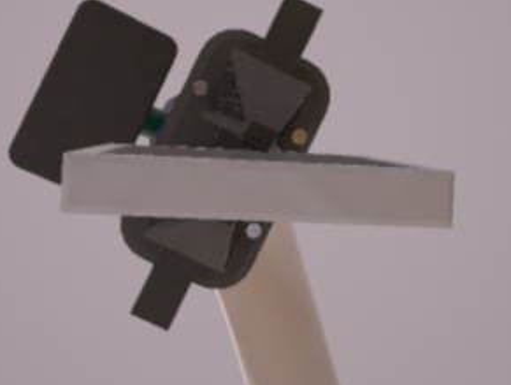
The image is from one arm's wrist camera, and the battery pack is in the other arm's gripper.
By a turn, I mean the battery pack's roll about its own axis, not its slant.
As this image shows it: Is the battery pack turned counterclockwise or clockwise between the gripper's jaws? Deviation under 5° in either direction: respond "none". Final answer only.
Counterclockwise
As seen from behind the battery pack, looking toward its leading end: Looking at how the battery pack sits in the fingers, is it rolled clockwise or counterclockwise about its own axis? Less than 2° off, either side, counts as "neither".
Clockwise
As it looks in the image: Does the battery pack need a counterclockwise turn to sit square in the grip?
No
